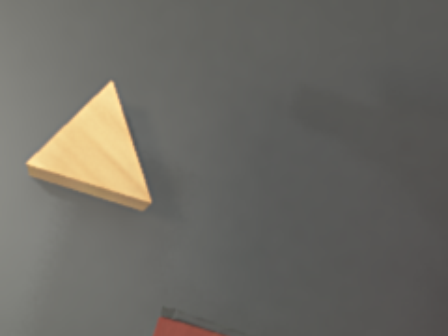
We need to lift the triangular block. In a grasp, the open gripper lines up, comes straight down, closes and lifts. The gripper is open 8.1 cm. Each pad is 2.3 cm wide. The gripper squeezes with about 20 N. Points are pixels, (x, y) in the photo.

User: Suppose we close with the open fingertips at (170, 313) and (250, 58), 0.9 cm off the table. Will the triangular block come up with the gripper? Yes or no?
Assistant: No
